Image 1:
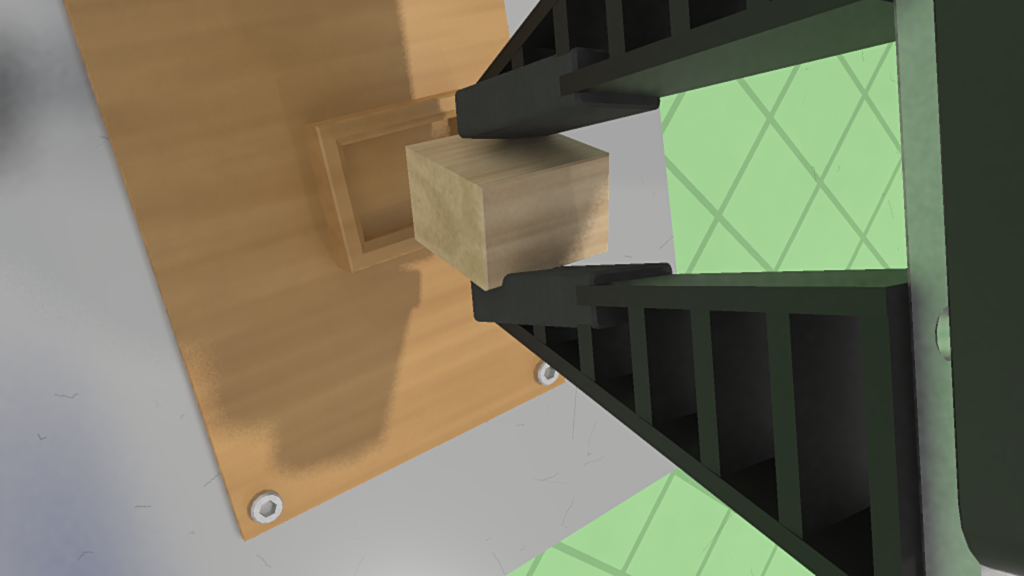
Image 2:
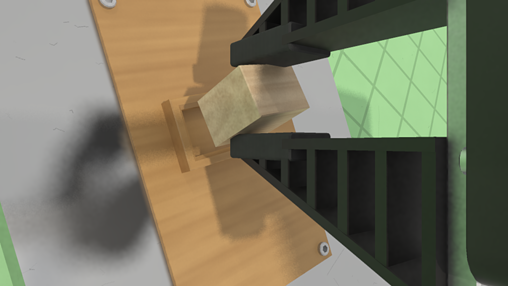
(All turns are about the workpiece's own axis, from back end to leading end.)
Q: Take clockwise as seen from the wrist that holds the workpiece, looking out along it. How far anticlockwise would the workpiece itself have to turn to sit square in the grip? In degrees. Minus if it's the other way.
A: -11.0
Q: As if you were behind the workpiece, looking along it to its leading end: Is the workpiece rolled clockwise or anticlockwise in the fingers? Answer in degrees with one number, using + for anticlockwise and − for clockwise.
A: 11.0
